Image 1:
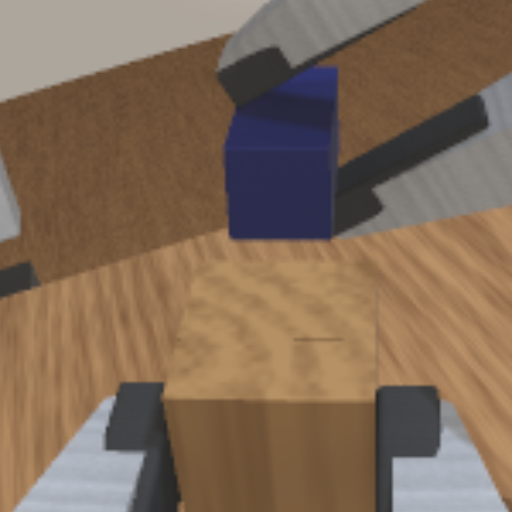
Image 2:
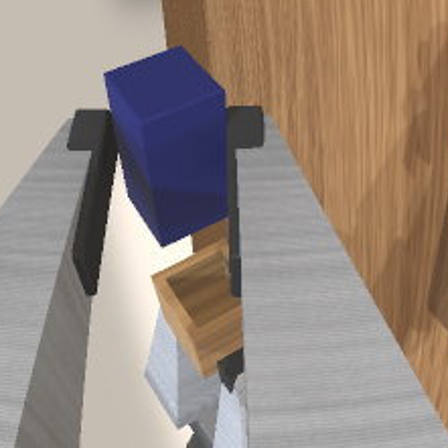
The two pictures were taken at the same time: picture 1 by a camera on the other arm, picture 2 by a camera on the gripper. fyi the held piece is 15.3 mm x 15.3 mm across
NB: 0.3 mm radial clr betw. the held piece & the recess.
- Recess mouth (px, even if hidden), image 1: (290, 332)
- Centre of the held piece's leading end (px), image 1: (278, 196)
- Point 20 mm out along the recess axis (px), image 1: (301, 242)
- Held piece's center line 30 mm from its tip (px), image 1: (293, 114)
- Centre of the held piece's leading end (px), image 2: (178, 207)
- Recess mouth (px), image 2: (210, 287)
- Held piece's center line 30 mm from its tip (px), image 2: (163, 94)
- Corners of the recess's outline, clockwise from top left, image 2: (164, 278), (221, 249), (257, 295), (197, 328)
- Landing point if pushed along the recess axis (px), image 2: (193, 279)
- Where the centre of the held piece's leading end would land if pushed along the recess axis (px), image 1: (257, 317)

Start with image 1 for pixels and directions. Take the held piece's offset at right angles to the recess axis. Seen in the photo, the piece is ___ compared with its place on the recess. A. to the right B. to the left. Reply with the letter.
B

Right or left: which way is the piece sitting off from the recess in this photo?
left

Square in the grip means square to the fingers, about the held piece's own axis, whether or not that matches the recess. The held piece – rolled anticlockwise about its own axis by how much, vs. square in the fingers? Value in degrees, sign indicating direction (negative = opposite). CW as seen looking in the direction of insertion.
31

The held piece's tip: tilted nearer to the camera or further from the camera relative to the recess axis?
Nearer

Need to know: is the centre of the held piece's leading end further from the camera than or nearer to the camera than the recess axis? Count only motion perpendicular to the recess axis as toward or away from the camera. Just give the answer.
Nearer

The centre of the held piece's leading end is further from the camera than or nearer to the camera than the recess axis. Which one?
Nearer
